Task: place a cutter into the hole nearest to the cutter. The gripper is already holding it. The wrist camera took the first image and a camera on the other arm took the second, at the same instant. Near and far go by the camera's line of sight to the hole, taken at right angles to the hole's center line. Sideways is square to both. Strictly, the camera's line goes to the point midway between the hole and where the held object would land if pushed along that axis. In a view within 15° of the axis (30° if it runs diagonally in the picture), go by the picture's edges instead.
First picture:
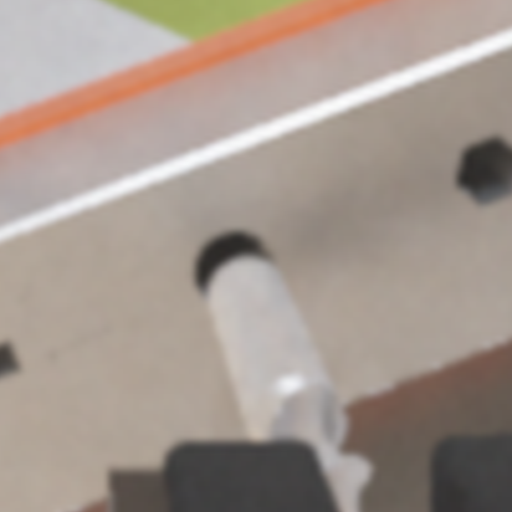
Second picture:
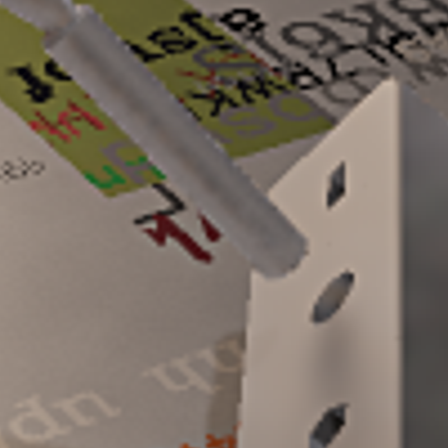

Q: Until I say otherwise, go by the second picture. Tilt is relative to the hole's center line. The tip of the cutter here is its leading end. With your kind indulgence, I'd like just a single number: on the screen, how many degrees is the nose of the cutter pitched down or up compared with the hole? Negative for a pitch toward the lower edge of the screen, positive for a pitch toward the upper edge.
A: -9°
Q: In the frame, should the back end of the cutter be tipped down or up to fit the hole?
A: down
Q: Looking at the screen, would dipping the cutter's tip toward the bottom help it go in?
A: No
